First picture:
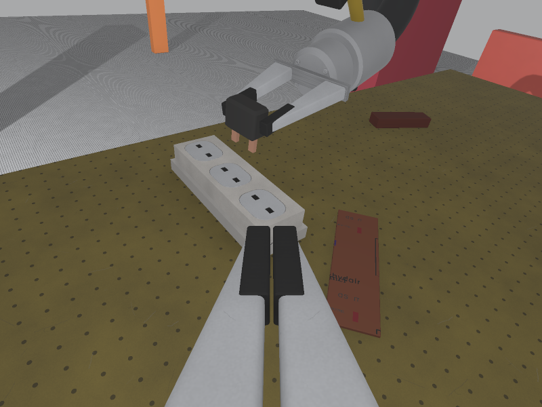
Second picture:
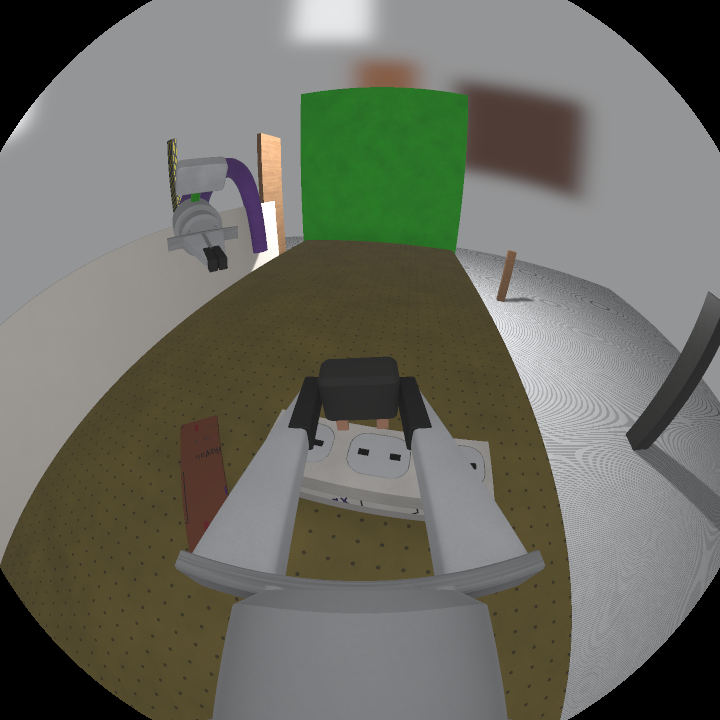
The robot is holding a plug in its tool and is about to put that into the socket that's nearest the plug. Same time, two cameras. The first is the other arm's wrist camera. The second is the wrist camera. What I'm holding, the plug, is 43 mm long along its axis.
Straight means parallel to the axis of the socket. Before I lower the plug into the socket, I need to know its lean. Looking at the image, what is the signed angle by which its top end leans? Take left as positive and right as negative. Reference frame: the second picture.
4°
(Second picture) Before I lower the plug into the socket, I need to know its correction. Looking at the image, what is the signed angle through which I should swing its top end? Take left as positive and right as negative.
-4°
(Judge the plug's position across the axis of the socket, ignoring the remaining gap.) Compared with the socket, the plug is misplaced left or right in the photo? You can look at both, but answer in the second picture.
Left
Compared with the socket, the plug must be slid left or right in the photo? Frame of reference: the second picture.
Right
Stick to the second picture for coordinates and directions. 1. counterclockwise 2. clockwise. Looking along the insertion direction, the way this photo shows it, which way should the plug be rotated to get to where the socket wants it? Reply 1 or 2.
2
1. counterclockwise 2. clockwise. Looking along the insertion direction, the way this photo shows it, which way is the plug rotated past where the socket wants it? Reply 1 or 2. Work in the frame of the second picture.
1
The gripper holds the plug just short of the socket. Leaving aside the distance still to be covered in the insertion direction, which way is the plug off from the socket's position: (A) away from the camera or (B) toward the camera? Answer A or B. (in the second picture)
B
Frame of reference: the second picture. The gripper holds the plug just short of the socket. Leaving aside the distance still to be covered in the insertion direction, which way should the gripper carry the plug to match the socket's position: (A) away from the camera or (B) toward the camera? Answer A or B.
A
